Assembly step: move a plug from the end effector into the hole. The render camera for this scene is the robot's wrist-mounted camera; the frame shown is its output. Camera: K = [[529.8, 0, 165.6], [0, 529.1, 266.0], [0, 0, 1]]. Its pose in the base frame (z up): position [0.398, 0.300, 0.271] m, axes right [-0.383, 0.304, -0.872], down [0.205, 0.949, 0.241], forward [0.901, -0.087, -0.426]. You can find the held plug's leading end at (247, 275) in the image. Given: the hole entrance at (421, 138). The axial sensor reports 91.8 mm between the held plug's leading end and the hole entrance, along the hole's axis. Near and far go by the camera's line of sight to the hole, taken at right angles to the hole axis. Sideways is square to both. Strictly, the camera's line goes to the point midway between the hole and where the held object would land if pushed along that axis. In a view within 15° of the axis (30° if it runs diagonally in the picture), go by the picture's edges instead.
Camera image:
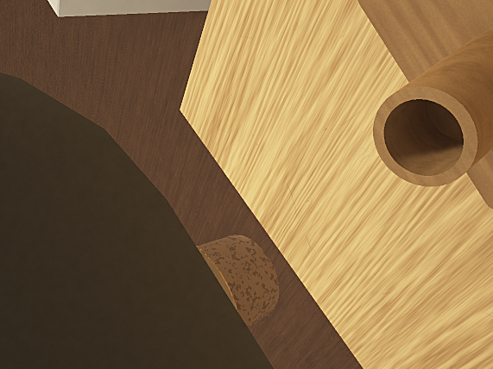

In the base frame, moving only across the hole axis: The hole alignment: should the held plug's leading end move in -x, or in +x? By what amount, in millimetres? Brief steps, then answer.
Move down in the image ≈ 0.3 mm, along [-0.17, 0.94, -0.30]
Move away from the camera ≈ -6.5 mm, along [0.98, 0.17, -0.05]
x: 0.3 × -0.17 + -6.5 × 0.98 = -6.4 mm
Final answer: 6.4 mm -x
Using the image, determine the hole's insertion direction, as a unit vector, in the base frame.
[0.00, -0.31, -0.95]
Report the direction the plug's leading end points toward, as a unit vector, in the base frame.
[0.04, -0.13, -0.99]
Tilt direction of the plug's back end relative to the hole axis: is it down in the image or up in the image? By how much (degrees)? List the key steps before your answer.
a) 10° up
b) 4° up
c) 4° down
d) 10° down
Leading end at (247, 275)
10 mm back along its center line: (222, 287)
If it were straight, that would be at (225, 292)
The difference has a component of 5.7 px up in the image
At about 3.37 px/mm, that's 5.7 / 3.37 = 1.7 mm
Its back end leans asin(1.7 / 10) = 10° that way, so its leading end points down in the image
Final answer: a
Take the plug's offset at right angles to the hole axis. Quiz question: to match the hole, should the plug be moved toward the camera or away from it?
Toward it
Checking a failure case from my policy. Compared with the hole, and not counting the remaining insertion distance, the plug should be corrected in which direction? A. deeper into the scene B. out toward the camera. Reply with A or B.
B
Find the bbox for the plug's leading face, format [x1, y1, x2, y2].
[219, 234, 279, 314]
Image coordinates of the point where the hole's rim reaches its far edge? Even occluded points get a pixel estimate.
(394, 160)
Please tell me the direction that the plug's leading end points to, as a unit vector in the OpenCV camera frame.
[0.81, -0.36, 0.47]
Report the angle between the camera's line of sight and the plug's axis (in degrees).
54
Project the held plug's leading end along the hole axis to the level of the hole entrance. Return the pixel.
(408, 147)
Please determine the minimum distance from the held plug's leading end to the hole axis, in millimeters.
6.5
